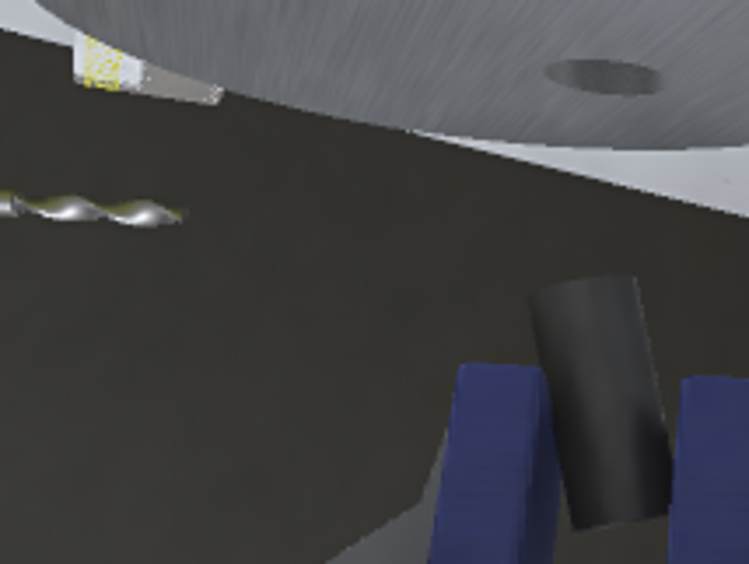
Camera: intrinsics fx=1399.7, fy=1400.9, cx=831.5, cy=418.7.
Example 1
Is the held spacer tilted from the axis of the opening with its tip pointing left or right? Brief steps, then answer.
Tip at (581, 288)
20 mm back along its center line: (628, 522)
If it were straight, that would be at (567, 527)
The difference has a component of 61.2 px right
At about 12.16 px/mm, that's 61.2 / 12.16 = 5.0 mm
Its tail end leans asin(5.0 / 20) = 14° that way, so its tip points left
Answer: left

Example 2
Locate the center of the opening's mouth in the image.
(608, 78)

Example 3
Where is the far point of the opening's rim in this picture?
(607, 94)

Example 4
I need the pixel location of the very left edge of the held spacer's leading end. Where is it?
(526, 298)

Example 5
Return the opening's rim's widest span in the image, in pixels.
130 px

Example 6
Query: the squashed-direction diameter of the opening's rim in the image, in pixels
34 px

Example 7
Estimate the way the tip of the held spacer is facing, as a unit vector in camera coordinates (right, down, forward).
[-0.20, -0.98, 0.03]

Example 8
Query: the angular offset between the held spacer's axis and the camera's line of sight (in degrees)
81°

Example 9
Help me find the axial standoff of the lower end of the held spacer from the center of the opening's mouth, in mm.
17.9 mm

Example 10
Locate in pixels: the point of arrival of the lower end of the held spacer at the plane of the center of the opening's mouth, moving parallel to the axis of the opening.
(594, 77)
